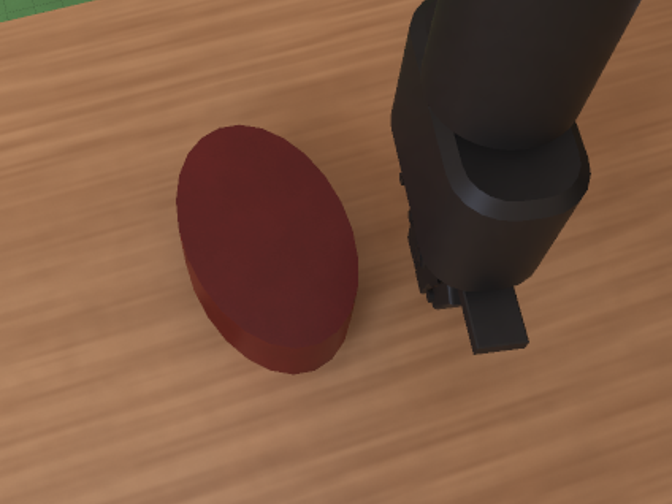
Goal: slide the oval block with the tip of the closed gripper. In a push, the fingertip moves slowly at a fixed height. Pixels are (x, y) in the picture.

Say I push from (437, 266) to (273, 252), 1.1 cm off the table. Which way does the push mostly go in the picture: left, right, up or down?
left

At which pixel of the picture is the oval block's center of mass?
(265, 247)

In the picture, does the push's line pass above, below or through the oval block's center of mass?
Through it

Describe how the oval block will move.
It slides along with almost no turn.
